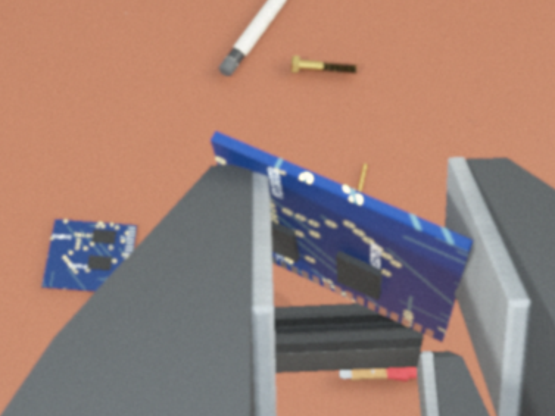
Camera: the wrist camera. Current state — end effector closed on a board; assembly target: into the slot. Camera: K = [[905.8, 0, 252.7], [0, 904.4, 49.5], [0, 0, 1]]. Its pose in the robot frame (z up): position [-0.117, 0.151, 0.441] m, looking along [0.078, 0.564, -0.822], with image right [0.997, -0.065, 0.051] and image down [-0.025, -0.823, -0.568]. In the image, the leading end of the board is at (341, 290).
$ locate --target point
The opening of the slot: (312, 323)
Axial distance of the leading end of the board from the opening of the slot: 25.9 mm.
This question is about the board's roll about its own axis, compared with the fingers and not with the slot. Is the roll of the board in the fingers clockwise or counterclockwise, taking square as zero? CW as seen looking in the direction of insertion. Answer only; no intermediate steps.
Clockwise

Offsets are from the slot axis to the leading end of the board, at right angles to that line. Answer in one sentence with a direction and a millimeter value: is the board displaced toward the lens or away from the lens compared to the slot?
It is displaced 2.3 mm toward the lens.

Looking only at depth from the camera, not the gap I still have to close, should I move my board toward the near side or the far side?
Toward the far side.

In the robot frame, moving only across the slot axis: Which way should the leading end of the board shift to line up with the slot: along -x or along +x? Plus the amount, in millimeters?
5.7 mm -x

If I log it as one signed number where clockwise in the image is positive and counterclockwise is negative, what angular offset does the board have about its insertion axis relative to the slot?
28°

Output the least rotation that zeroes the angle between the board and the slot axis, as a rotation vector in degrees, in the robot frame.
[0, 0, 0]

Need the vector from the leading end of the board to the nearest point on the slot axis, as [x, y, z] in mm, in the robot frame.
[-5.7, 2.3, -0.8]

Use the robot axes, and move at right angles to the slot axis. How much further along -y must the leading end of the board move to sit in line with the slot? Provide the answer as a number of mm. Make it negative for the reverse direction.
-2.3
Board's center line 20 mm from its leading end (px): (338, 248)
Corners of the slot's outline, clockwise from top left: (215, 320), (409, 312), (410, 326), (215, 335)
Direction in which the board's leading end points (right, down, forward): [0.10, 0.54, 0.84]
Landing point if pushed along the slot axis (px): (343, 332)
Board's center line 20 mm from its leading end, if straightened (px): (338, 248)
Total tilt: 0 degrees
